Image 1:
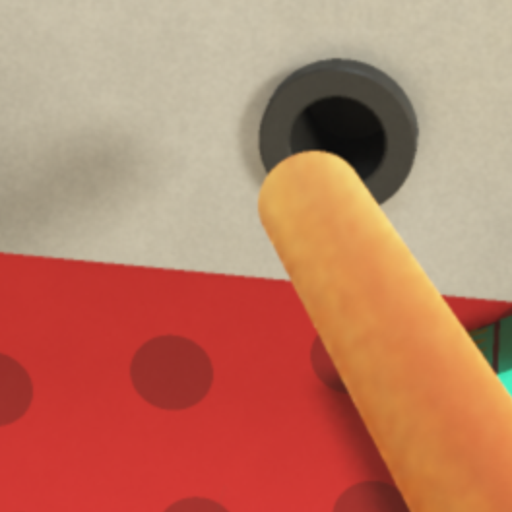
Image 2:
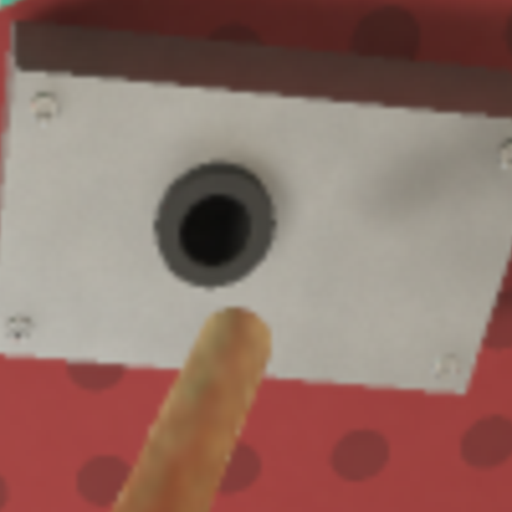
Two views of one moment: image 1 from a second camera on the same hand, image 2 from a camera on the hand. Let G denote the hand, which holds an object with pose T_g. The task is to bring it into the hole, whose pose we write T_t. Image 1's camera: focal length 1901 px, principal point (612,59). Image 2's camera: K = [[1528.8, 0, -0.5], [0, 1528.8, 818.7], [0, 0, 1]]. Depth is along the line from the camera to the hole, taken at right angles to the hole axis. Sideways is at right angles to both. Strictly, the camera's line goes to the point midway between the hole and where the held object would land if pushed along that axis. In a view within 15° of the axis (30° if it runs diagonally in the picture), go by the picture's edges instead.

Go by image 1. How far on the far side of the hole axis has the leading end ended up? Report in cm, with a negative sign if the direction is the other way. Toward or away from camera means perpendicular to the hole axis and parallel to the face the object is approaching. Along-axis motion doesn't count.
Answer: -0.45

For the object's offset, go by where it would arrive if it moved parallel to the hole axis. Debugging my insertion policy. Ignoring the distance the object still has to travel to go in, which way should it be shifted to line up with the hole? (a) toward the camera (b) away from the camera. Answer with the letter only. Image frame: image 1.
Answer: b

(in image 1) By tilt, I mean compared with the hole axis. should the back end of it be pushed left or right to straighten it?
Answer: left
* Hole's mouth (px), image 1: (337,143)
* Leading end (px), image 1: (310,201)
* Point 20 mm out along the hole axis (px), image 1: (321,195)
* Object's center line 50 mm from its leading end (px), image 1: (421,384)
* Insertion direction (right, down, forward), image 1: [-0.04, -0.28, 0.96]
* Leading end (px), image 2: (235,343)
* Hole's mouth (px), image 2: (216,231)
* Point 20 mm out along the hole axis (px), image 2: (230,278)
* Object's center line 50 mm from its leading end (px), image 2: (167,496)
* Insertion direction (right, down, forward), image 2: [-0.01, -0.68, 0.74]
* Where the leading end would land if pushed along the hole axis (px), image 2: (211,257)
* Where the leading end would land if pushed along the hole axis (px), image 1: (340,110)

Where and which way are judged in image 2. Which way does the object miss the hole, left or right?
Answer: left

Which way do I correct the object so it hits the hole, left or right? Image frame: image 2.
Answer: right
